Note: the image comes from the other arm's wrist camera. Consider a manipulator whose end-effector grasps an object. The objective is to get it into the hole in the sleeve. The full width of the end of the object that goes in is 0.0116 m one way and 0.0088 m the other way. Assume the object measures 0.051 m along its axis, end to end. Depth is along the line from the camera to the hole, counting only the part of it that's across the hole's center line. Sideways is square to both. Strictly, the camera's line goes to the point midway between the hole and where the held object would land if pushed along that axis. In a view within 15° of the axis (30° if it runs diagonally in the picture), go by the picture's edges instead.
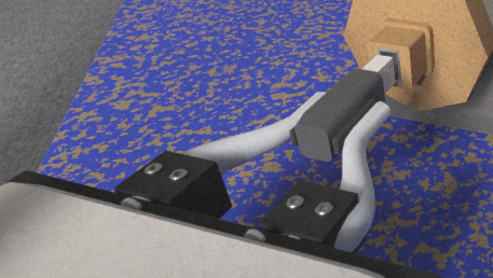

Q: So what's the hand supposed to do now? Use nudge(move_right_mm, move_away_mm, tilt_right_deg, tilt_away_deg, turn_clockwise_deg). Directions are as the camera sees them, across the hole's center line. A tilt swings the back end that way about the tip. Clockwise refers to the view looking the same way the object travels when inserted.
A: nudge(0.0, 0.0, 0, 0, 0)
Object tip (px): (386, 68)
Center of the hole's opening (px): (389, 65)
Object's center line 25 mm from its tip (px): (355, 100)
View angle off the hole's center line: 39°
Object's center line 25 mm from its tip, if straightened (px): (355, 100)
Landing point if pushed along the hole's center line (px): (389, 65)
